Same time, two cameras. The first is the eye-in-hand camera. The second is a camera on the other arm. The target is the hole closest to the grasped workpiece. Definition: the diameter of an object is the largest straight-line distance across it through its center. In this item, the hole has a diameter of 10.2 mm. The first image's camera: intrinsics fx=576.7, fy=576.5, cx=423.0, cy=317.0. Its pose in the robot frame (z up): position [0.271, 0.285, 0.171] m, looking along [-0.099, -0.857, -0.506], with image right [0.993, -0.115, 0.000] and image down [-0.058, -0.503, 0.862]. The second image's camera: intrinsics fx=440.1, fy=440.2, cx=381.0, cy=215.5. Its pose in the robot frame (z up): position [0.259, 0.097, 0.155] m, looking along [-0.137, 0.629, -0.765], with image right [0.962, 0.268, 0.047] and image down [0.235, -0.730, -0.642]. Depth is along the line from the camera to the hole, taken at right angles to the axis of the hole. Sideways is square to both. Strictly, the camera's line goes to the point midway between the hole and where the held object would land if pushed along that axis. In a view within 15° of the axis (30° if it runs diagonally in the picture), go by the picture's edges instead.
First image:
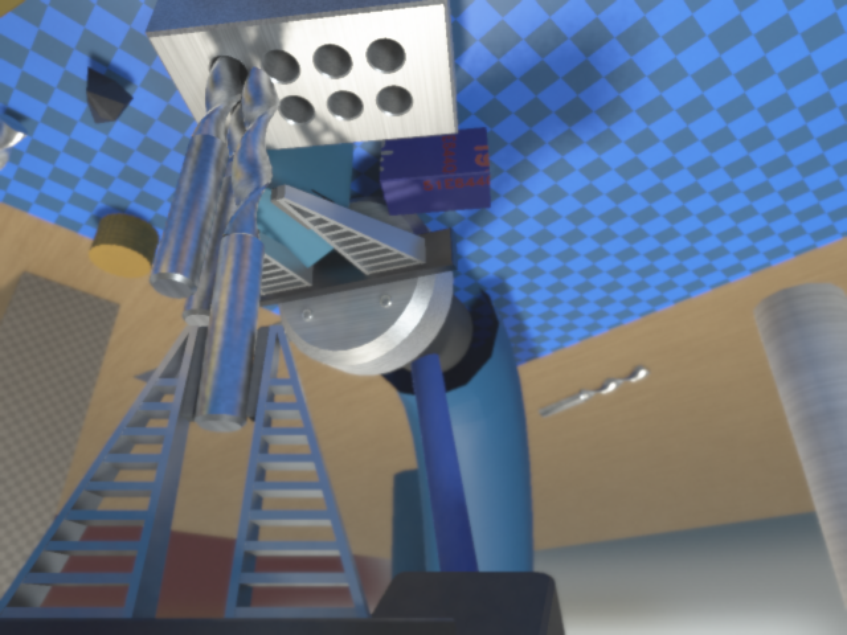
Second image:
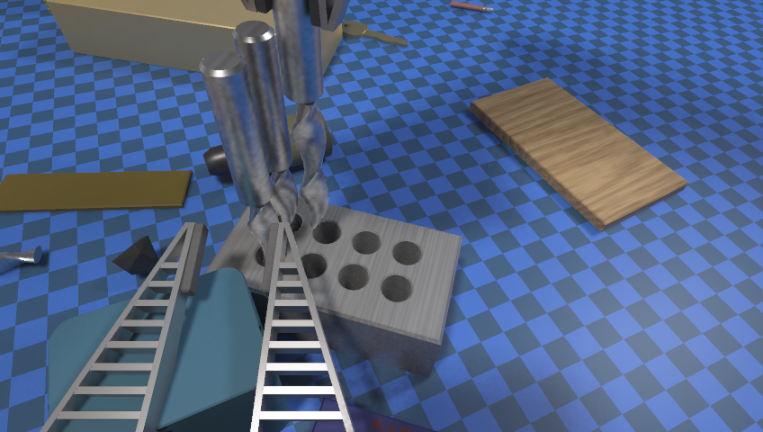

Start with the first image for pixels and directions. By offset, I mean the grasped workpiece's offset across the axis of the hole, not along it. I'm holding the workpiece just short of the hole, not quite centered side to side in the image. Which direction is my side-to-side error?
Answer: Leftward.
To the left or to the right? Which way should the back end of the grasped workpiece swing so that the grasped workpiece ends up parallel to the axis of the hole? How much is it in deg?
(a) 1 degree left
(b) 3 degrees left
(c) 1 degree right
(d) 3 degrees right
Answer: b
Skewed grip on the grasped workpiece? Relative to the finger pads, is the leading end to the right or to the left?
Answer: Left
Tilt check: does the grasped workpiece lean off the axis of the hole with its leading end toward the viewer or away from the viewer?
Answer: Toward
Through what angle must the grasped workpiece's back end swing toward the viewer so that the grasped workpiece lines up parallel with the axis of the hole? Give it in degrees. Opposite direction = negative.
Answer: 2
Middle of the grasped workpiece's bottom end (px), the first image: (263, 81)
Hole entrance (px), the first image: (280, 67)
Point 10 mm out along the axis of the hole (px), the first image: (275, 91)
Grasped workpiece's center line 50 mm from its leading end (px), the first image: (244, 230)
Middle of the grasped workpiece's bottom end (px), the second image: (316, 217)
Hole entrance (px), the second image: (326, 231)
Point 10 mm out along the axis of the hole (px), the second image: (325, 213)
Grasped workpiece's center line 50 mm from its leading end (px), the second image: (305, 104)
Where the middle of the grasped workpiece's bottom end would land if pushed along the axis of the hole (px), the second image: (317, 227)
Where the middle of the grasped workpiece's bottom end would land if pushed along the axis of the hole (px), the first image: (266, 66)
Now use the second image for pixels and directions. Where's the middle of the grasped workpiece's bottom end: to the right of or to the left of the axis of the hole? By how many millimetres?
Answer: Left, 3.2 mm
